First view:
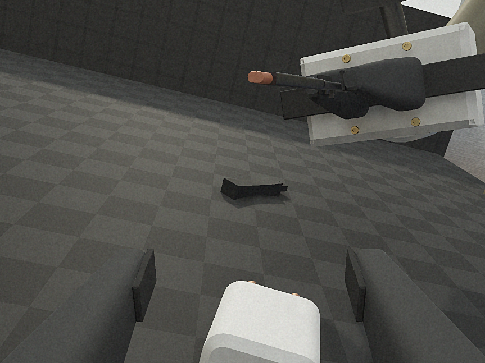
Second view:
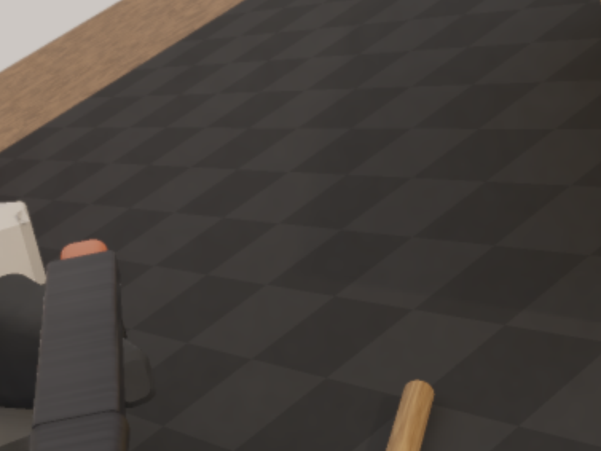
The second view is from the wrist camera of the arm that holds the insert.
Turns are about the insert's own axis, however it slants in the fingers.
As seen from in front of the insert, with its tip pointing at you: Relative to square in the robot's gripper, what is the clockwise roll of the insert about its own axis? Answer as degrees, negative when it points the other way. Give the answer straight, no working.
12
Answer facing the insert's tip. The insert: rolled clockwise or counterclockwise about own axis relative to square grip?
Clockwise
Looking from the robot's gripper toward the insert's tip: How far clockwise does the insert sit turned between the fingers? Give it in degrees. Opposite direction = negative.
-12
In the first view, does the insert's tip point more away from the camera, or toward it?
Toward
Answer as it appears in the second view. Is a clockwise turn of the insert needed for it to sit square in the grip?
Yes
